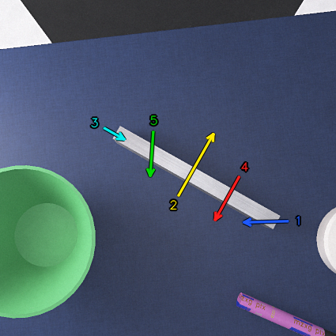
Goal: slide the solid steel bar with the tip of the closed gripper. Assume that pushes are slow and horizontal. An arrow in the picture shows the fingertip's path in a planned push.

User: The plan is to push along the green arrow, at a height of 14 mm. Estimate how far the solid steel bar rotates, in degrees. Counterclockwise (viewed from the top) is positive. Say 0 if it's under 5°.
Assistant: 21
